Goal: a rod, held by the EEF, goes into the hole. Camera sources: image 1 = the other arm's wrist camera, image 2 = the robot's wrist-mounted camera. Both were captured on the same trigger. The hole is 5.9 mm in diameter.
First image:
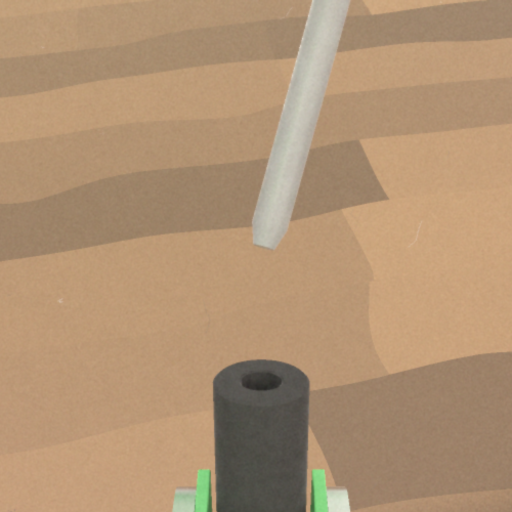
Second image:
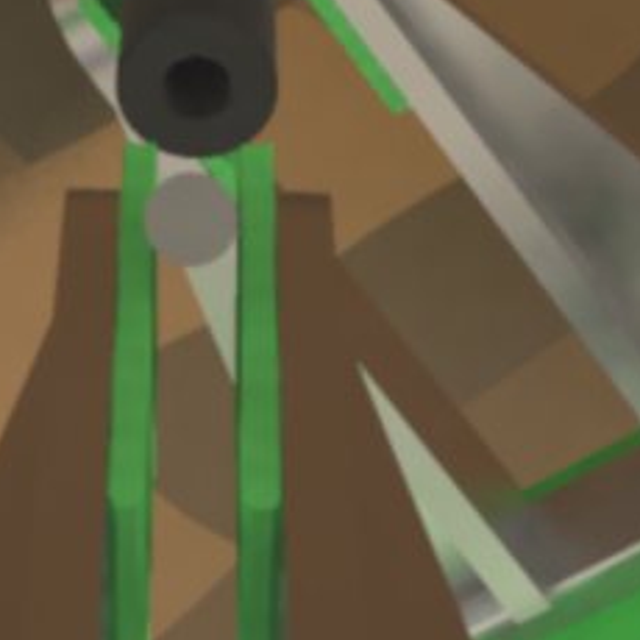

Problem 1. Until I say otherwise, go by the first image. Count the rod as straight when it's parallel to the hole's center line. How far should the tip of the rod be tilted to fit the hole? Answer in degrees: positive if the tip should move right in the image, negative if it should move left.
+15.4°
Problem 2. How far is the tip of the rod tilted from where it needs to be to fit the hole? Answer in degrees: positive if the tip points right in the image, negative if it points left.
-15.4°
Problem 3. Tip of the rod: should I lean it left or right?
Right.
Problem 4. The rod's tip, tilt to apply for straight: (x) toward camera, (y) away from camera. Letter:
y
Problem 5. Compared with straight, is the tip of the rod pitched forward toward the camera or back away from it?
The tip is pitched forward toward the camera.
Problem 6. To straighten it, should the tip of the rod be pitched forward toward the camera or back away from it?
The tip should be pitched back away from the camera.
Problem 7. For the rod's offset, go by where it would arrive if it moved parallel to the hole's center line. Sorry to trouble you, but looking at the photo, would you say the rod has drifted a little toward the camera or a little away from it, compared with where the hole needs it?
toward
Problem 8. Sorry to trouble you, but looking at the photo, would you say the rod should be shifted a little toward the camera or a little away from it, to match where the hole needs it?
away
